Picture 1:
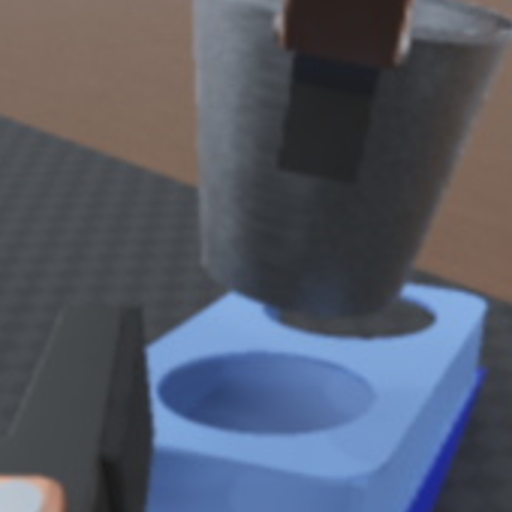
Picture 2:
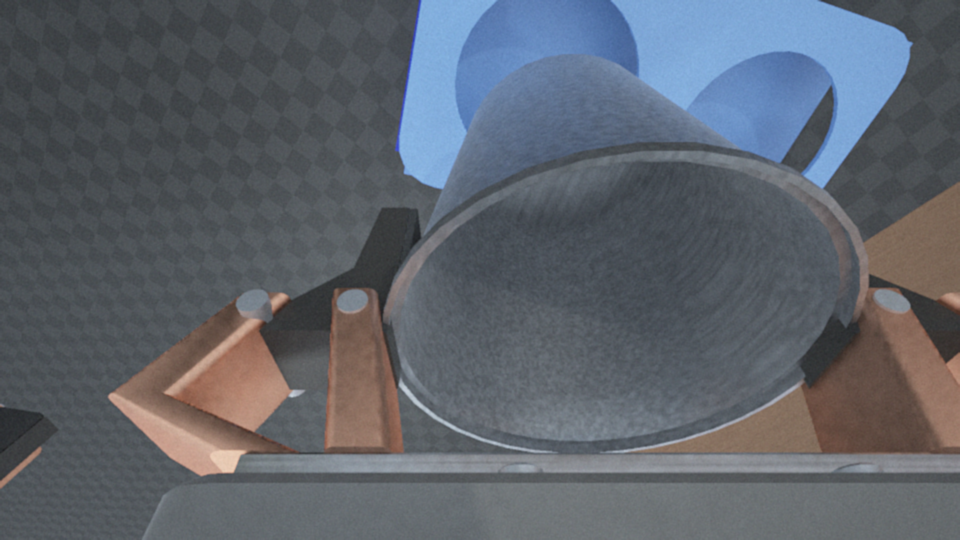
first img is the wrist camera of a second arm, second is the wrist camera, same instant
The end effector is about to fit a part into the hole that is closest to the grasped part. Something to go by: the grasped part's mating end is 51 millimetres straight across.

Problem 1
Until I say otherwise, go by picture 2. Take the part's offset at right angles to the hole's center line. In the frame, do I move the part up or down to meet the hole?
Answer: up

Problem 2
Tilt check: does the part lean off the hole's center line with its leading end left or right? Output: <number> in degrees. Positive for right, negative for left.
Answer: 5

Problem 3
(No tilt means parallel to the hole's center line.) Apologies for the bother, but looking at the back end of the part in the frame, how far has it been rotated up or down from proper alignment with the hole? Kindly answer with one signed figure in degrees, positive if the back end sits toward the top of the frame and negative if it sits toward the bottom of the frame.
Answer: -8°

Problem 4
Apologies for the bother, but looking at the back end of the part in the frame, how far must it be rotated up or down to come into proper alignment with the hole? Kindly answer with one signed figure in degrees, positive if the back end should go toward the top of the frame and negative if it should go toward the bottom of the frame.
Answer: +8°
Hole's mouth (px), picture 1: (265, 389)
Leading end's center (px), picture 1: (301, 273)
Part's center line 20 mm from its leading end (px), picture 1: (316, 196)
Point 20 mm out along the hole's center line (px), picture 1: (268, 318)
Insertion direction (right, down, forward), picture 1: [-0.03, 0.91, 0.42]
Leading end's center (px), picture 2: (560, 152)
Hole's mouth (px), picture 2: (547, 87)
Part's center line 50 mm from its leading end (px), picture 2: (593, 284)
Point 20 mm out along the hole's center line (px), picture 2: (561, 106)
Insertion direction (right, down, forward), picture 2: [-0.09, -0.58, 0.81]
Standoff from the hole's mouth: 0.0334 m
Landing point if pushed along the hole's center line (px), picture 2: (538, 114)
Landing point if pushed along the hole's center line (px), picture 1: (295, 394)

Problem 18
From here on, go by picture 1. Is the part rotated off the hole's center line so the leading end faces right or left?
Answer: Left

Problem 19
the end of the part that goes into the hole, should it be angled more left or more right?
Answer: right
